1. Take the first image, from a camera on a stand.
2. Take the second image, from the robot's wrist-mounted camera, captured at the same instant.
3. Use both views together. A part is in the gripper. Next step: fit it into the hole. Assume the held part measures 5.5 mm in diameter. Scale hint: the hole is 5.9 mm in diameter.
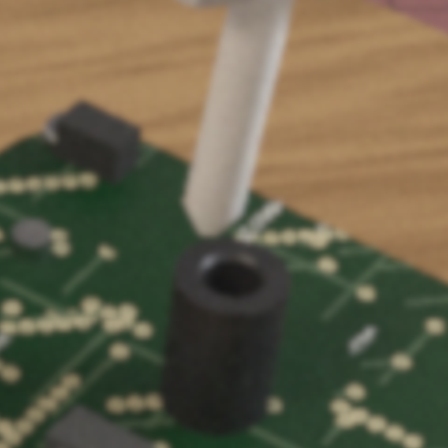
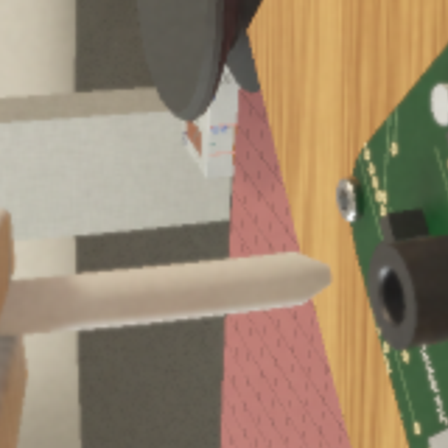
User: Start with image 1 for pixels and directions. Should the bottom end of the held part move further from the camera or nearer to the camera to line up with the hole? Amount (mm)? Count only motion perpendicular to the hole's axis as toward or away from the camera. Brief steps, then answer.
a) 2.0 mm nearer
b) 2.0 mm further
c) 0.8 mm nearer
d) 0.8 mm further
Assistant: Image 1: tip at (208, 228), hole at (232, 275)
Image 2: tip at (328, 274), hole at (391, 297)
Let g be the gap along the axis, d the offset away from image 1's camera, and s the offset to the right in image 1
s ≈ -3.0 mm
In image 1 it looks 4.1 mm out along the axis: 0.77 g + 0.64 d = 4.1
In image 2 it looks 5.9 mm out along the axis: 0.91 g - 0.26 d + 0.31 s = 5.9
Solving: g = 6.9 mm, d = -2.0 mm
Answer: b
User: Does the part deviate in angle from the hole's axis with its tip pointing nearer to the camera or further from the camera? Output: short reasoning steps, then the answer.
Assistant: If it were straight, the part would be seen about 51° from end-on
It's seen about 46° from end-on
Its tail end leans 51 - 46 = 5° nearer to the camera, so its tip points further from the camera
Answer: Further
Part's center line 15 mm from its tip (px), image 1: (235, 112)
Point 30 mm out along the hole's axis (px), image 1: (270, 21)
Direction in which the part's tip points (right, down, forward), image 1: [-0.08, 0.58, 0.81]
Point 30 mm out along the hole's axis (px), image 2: (111, 338)
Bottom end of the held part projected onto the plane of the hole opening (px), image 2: (389, 265)
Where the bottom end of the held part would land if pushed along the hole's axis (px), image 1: (200, 283)
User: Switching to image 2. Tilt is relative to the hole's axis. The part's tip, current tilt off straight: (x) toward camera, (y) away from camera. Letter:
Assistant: x
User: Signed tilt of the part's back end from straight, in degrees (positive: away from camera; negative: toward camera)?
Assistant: +6°
